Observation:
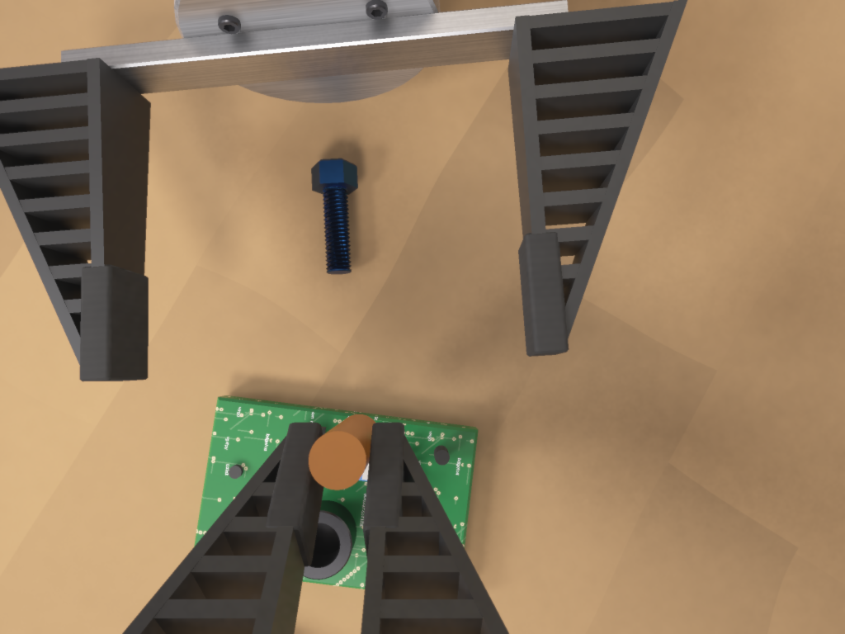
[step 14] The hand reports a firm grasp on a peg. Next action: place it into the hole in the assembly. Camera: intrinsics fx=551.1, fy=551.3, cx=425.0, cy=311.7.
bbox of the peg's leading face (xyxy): [337, 414, 380, 458]
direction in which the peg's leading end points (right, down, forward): [0.00, 0.09, 1.00]
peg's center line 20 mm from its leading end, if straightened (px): (349, 448)
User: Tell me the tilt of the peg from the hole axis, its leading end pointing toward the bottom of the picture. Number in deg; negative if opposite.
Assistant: 0.2
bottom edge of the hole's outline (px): (317, 568)
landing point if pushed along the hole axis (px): (360, 434)
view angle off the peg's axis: 10.1°
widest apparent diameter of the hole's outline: 45 px
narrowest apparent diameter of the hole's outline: 43 px
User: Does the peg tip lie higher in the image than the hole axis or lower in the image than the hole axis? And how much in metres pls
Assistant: higher, 0.0297 m
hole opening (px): (318, 545)
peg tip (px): (358, 436)
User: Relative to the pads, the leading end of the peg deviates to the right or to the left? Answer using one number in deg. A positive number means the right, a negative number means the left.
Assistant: 0.0
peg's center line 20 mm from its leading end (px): (348, 448)
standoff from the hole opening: 0.0046 m
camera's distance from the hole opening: 16.5 cm
